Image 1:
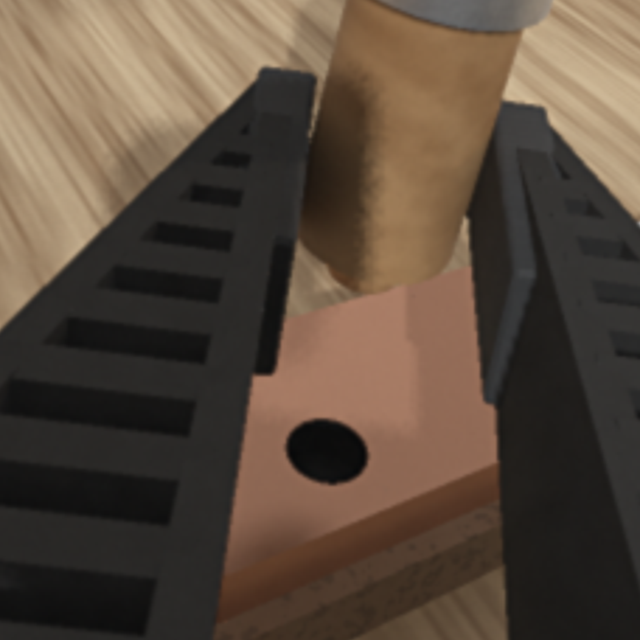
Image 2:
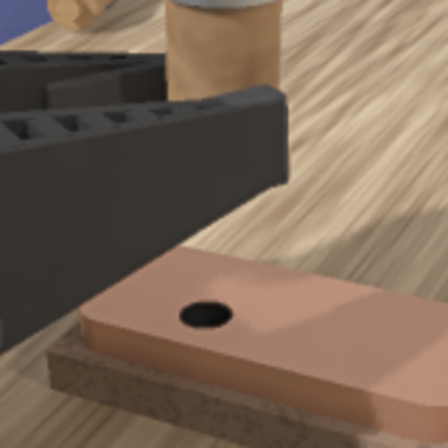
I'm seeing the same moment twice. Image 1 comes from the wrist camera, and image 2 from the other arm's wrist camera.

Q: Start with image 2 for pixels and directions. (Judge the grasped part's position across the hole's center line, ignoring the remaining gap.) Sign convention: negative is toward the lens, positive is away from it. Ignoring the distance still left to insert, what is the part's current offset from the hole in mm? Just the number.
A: 2.4

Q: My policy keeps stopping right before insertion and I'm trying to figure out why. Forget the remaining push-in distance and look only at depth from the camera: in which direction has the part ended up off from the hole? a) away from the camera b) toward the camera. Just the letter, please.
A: a

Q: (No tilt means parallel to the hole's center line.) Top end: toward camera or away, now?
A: toward

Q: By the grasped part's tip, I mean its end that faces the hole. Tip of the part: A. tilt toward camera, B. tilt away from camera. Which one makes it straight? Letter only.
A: A

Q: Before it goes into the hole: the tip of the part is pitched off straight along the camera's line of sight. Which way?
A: Away from the lens

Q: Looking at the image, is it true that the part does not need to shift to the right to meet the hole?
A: Yes

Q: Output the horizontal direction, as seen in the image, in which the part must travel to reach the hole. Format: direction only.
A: left

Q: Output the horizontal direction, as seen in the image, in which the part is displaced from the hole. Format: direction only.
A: right

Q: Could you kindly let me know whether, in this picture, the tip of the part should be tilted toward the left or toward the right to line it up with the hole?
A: The tip should be tilted toward the right.
